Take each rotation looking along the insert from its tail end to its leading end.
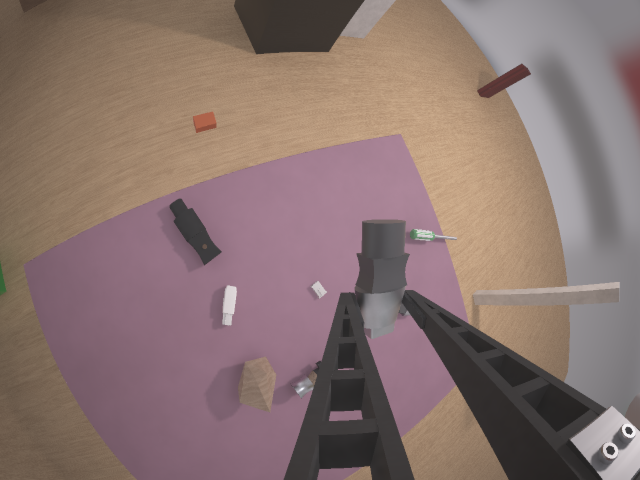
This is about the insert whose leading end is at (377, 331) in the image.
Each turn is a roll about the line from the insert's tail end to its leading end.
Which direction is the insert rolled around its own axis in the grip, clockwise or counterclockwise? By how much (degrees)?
counterclockwise, 25 degrees

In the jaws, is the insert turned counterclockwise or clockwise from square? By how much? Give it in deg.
counterclockwise, 25 degrees

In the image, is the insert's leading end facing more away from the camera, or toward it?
away
